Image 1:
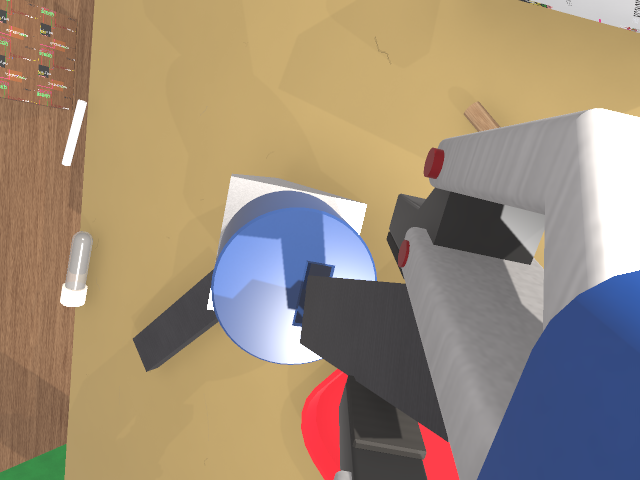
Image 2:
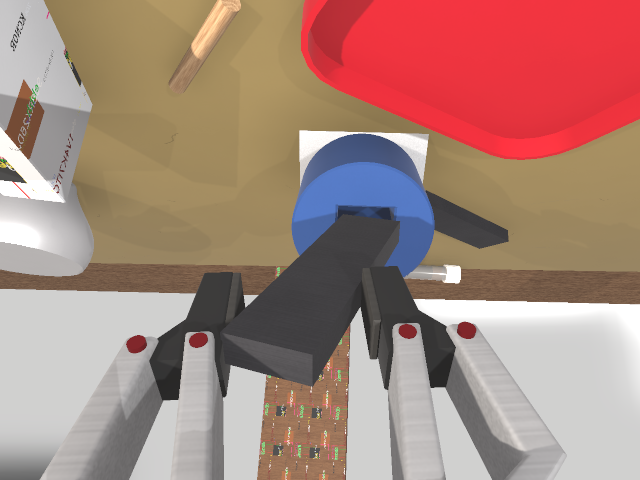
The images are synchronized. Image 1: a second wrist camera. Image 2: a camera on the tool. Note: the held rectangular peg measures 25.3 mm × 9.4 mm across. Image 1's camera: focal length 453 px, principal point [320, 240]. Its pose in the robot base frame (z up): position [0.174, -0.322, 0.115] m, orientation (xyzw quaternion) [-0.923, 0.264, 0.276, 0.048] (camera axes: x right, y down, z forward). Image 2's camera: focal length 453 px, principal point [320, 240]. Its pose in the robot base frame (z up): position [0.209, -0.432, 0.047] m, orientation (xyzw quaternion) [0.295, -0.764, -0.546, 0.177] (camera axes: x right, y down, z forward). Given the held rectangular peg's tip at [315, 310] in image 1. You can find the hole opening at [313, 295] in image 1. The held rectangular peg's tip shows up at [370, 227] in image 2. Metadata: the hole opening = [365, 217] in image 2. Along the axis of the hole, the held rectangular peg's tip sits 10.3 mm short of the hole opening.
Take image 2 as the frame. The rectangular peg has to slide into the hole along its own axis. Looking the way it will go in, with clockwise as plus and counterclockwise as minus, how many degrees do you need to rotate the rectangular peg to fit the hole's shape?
+2°
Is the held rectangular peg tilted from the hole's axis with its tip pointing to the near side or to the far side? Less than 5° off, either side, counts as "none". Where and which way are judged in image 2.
Far side
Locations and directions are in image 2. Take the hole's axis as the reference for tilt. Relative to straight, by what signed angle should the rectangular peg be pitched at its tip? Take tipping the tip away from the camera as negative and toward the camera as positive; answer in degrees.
+8°
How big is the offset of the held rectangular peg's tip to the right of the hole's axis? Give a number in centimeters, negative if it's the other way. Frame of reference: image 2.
0.2
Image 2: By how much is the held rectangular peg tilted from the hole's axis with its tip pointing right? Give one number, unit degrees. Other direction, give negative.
17
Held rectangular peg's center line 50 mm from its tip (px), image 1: [368, 328]
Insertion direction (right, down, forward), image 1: [-0.15, -0.24, 0.96]
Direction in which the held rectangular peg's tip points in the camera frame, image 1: [-0.29, 0.05, 0.96]
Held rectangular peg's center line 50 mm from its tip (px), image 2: [331, 276]
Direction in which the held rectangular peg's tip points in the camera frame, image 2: [0.36, -0.36, 0.86]
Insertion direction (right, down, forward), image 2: [0.06, -0.47, 0.88]
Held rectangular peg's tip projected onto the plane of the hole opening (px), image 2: [369, 217]
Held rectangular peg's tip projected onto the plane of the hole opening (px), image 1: [312, 300]
